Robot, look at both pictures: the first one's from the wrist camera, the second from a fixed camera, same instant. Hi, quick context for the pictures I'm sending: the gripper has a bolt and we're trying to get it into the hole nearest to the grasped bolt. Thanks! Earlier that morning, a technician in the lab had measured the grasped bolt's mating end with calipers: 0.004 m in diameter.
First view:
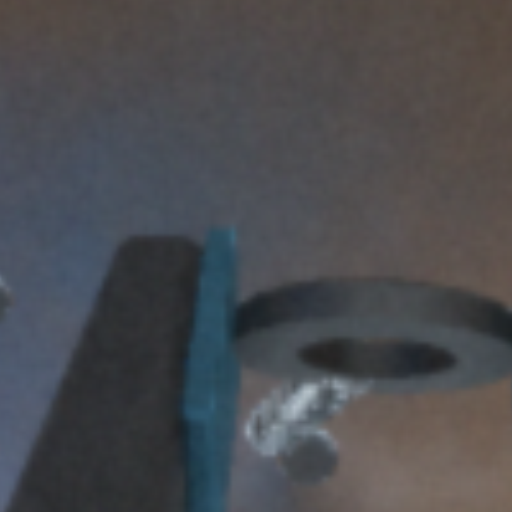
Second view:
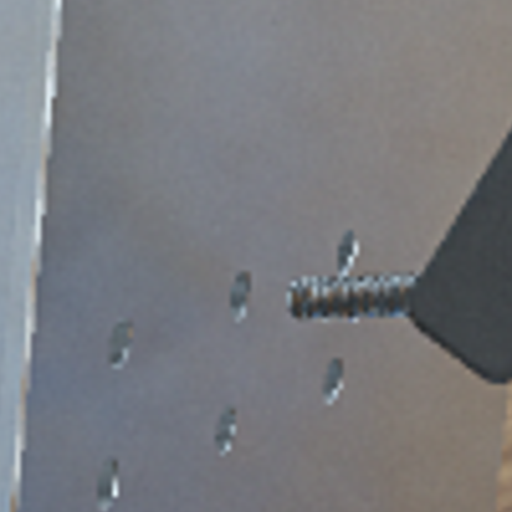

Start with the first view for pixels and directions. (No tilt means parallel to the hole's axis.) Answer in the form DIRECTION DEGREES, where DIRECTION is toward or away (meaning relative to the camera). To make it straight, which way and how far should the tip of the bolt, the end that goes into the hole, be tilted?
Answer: toward 15

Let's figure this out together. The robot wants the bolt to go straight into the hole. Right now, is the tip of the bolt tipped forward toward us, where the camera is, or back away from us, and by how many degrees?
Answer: Back away from us, 15 degrees.

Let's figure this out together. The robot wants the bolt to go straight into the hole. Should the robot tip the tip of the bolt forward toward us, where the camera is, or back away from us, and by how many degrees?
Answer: Forward toward us, 15 degrees.

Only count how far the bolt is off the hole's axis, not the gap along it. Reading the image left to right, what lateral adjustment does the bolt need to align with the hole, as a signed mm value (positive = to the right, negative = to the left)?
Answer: +2.6 mm

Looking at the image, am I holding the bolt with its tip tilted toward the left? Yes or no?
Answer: Yes

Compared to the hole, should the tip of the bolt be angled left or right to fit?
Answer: Right.

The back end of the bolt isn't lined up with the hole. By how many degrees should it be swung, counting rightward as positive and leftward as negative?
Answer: -15°
